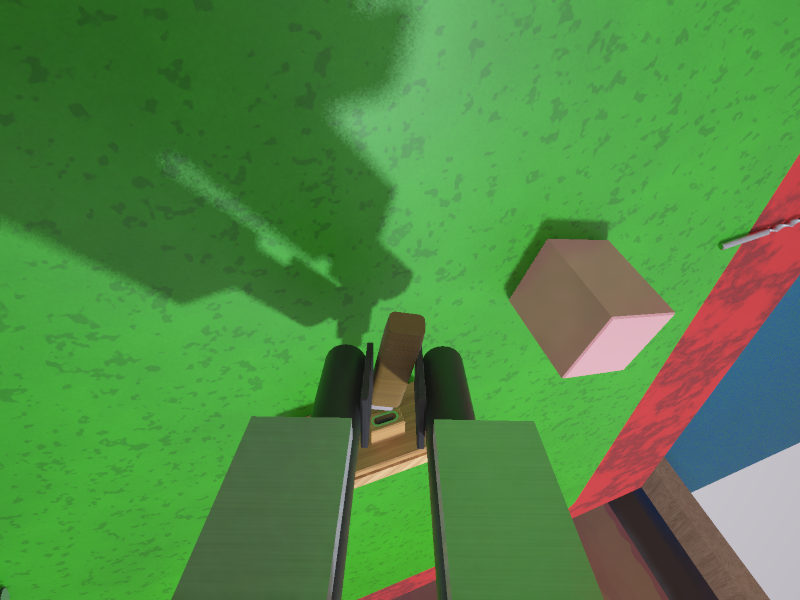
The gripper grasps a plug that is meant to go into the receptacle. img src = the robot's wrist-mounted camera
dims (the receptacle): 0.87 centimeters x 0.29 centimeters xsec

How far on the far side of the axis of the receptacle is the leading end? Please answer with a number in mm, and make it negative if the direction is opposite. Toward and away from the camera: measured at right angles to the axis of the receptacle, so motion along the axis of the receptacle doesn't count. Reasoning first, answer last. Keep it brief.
Leading end at (380, 406), receptacle at (384, 418)
Gap along the axis ≈ 18.3 mm
Pushed straight in, it lands at (381, 432)
Its miss has a component of 13.8 px nearer to the camera
Scale that way ≈ 2.47 px/mm
Offset = 13.8 / 2.47 = 5.6 mm
Answer: -5.6
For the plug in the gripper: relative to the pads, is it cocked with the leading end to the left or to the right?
Left
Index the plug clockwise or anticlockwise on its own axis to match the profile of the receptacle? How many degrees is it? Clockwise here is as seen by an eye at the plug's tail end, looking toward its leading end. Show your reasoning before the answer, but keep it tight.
Across its leading end, its midline runs from (368, 405) to (392, 408)
Matched to the receptacle, that would run from (369, 409) to (392, 404)
So it's rolled about 22° clockwise
Answer: 22 degrees anticlockwise
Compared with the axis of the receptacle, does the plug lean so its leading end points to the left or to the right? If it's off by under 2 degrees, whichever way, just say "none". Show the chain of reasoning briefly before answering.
Leading end at (380, 406)
30 mm back along its center line: (396, 358)
If it were straight, that would be at (380, 355)
The difference has a component of 15.9 px to the right
At about 3.38 px/mm, that's 15.9 / 3.38 = 4.7 mm
Its tail end leans asin(4.7 / 30) = 9° that way, so its leading end points to the left
Answer: Left
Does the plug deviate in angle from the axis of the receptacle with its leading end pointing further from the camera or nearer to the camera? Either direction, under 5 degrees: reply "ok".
ok
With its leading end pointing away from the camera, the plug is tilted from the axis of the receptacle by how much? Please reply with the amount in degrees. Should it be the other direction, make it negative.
2
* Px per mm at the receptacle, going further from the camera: 2.4
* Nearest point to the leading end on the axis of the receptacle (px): (384, 392)
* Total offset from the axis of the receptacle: 5.8 mm
